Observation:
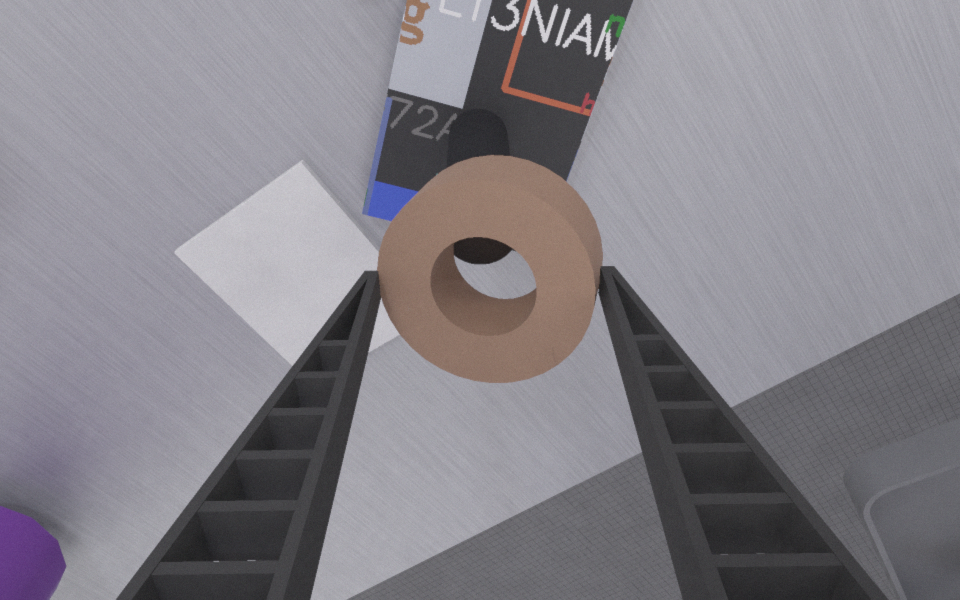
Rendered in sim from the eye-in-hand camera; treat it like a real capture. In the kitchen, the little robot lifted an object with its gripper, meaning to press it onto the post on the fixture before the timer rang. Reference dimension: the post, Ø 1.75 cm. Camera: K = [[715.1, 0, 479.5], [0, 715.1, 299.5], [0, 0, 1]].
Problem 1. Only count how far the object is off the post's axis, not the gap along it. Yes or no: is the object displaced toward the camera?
No

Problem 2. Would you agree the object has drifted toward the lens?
No

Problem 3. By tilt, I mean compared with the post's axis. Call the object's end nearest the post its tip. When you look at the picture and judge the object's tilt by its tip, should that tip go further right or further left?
The tip should go further left.

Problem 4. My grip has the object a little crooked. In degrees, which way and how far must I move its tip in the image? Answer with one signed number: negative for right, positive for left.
13.8°

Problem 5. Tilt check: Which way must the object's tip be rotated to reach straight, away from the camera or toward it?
The tip must be rotated 7.0° toward the camera.

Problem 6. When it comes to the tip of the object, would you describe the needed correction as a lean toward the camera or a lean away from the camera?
Toward

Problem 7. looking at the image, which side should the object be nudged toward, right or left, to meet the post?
left

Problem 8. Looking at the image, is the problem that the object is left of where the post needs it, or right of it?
It's right of it.
